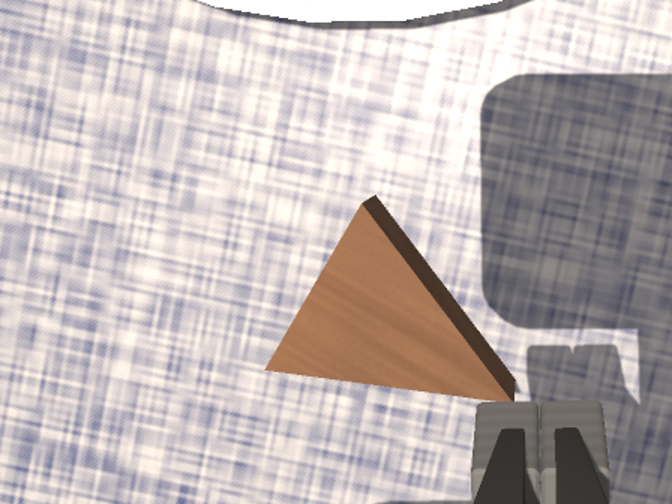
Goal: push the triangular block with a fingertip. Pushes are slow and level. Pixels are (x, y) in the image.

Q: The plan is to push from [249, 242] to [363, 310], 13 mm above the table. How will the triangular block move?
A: It slides along with almost no turn.
